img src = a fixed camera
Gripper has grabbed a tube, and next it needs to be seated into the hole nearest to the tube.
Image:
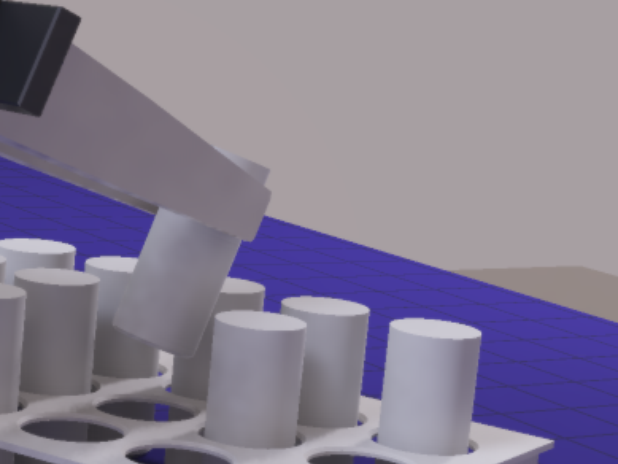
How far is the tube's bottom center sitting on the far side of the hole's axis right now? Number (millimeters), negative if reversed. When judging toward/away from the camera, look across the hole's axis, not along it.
0.1
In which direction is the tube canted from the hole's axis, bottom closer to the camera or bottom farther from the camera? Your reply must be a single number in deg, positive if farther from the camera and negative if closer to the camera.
-8
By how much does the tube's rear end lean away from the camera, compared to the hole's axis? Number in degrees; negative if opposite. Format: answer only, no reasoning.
8
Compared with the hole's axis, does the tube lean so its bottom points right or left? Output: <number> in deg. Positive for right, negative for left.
-17
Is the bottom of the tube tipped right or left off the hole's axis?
Left
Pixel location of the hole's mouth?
(146, 407)
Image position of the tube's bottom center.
(151, 343)
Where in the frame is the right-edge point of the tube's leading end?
(188, 358)
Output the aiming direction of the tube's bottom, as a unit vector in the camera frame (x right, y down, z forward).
[-0.38, 0.92, 0.08]
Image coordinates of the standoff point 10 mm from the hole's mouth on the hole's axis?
(149, 366)
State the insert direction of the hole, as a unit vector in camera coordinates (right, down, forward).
[-0.07, 0.98, 0.20]
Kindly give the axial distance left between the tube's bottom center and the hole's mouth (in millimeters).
15.7
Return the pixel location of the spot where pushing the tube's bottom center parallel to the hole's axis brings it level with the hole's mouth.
(145, 407)
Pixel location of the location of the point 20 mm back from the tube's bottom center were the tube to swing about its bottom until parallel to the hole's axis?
(158, 260)
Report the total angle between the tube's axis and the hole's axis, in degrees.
19
